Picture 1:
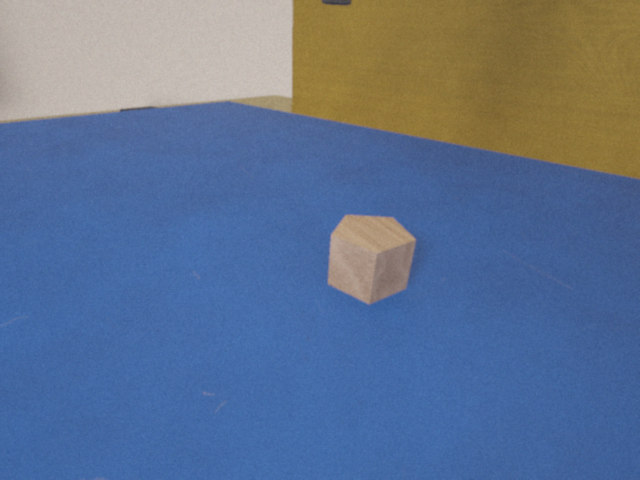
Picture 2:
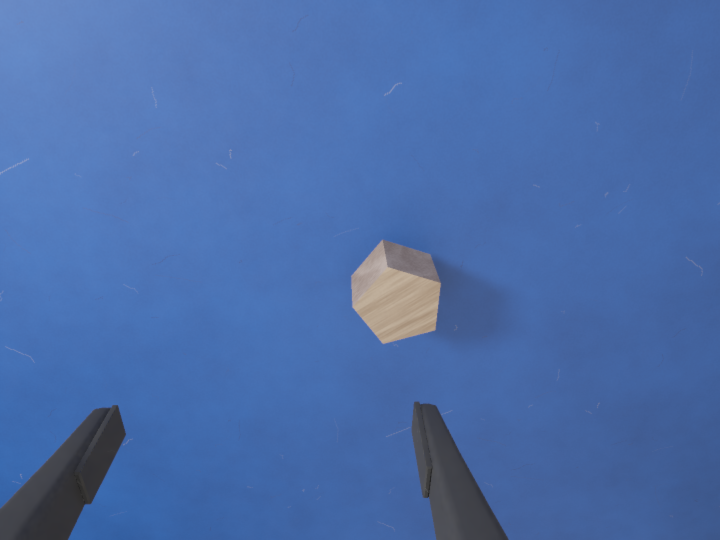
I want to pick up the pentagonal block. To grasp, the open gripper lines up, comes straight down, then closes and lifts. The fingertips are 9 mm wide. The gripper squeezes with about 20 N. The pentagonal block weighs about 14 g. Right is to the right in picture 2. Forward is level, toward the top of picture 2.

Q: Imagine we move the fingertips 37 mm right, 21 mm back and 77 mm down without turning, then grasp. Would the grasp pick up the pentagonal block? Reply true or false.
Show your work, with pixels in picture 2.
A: Open fingertips: (306, 312) and (478, 311)
Their height above the table: 33 mm
Way in: clear.
Between the pads: nothing. They close 7 mm short of it.
Answer: false

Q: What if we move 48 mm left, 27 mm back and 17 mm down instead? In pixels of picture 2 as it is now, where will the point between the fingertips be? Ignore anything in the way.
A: (117, 448)

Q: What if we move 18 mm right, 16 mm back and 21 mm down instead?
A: (344, 405)

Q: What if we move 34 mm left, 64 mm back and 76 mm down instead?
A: (224, 402)

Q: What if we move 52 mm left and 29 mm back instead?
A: (78, 504)

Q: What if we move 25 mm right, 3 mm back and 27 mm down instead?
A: (370, 354)

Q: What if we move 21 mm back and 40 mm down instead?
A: (290, 375)

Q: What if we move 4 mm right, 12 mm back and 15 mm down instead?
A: (293, 408)

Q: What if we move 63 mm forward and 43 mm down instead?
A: (269, 108)
